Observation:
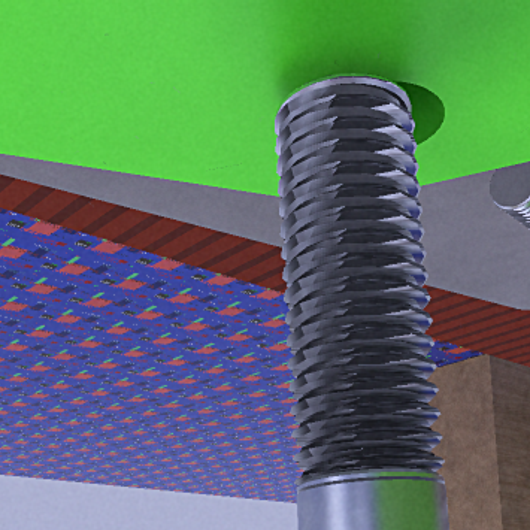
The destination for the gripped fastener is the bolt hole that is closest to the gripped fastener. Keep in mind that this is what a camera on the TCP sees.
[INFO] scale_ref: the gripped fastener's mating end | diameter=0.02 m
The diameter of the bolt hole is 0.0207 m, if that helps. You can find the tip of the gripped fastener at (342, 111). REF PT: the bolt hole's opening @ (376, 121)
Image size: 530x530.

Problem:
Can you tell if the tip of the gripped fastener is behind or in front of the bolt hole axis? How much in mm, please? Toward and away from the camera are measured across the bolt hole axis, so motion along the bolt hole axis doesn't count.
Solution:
8.9 mm in front
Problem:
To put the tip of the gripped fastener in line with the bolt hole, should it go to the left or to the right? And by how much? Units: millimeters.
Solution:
4.8 mm right
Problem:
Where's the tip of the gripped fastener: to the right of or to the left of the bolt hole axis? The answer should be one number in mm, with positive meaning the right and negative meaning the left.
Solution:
-4.8
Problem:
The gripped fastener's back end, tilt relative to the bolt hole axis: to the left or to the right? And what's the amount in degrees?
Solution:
1° right
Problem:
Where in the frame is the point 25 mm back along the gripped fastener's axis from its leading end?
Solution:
(354, 276)
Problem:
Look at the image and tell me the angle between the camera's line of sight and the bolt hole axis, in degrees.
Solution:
59
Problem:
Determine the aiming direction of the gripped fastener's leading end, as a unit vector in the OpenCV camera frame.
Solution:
[-0.05, -0.98, 0.20]
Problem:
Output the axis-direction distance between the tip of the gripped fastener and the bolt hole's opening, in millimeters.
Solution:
3.3
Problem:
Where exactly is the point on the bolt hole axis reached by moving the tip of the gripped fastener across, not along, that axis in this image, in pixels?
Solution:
(377, 141)
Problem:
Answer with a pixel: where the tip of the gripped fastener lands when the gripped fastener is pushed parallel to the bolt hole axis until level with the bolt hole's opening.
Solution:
(341, 90)
